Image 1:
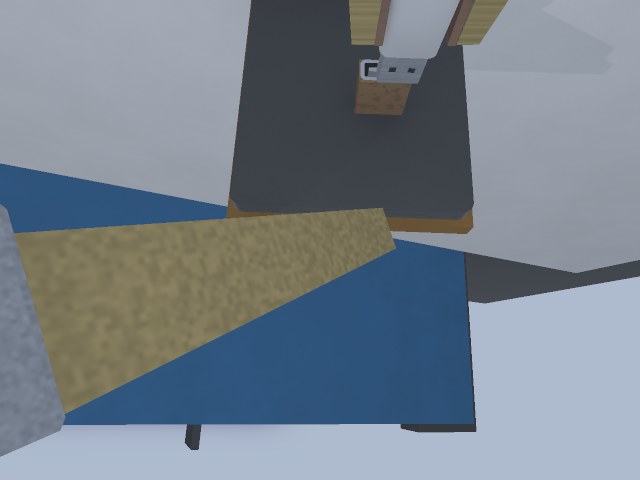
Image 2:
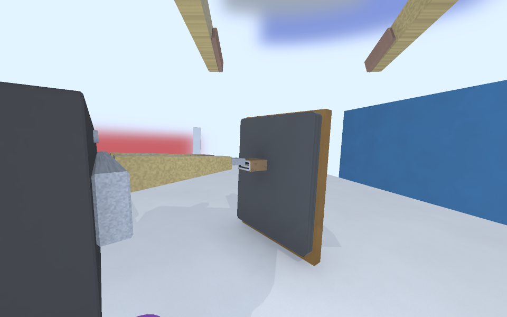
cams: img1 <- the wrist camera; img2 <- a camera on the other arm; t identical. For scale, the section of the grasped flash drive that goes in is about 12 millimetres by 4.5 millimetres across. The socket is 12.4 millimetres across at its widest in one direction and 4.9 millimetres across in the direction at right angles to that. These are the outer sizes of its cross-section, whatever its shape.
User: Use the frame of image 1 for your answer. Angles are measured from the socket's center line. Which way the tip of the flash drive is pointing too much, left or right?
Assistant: It points too much to the left.
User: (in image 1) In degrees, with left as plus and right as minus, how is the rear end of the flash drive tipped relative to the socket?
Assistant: -3°
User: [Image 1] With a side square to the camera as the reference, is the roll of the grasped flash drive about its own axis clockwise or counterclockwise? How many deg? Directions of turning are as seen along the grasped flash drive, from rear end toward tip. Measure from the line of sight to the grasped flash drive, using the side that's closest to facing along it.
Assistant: counterclockwise, 19 deg
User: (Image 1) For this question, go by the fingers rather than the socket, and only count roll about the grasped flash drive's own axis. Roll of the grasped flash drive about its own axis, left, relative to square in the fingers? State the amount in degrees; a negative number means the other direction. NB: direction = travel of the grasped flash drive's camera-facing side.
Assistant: 0
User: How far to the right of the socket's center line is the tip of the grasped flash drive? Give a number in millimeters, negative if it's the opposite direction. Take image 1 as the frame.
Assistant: 3.7
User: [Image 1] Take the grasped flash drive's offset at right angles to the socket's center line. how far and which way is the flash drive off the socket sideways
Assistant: 3.7 mm right
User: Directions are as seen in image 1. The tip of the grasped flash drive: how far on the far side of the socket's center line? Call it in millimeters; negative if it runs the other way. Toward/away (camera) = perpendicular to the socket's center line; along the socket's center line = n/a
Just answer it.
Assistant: -1.8
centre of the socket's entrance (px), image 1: [385, 70]
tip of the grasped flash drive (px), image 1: [397, 76]
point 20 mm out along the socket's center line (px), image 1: [397, 15]
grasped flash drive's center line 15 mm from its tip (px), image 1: [409, 38]
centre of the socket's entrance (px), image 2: [243, 164]
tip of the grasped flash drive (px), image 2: [240, 161]
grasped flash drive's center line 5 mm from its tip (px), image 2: [235, 161]
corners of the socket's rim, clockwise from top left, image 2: [239, 160], [249, 162], [248, 169], [238, 167]
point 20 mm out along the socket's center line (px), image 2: [219, 166]
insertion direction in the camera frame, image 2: [0.77, -0.02, 0.64]
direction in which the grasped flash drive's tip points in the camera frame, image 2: [0.80, -0.01, 0.60]
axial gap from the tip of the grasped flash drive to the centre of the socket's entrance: 0.5 mm
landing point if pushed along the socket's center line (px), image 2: [241, 161]
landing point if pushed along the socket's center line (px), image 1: [396, 78]
